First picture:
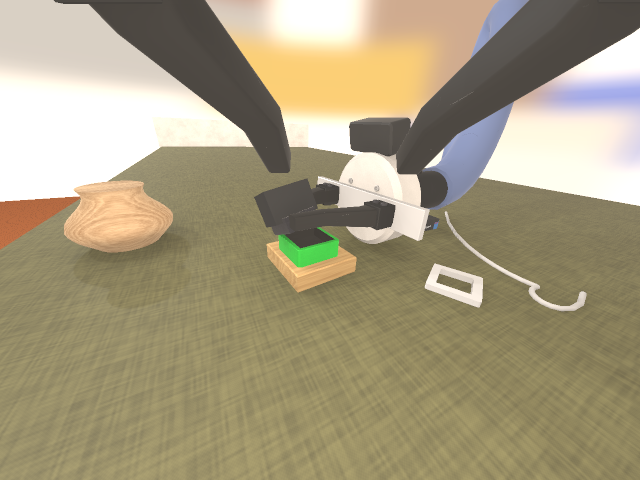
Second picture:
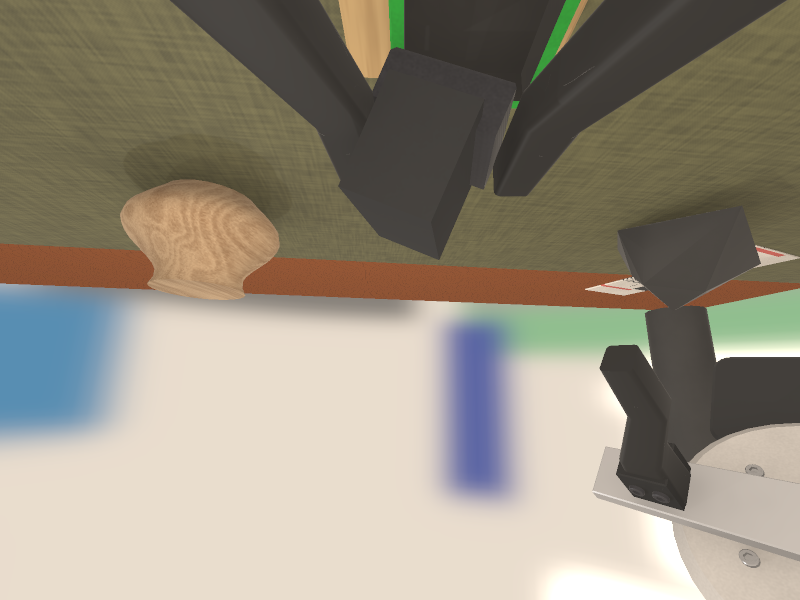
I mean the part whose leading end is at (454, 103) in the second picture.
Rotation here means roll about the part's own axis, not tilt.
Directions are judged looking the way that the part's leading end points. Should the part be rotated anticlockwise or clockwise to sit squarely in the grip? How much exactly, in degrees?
8.3 degrees clockwise

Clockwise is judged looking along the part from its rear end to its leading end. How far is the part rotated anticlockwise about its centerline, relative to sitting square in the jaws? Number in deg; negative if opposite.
8.3

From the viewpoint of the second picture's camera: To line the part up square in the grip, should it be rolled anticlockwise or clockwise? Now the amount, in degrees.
8.3 degrees clockwise
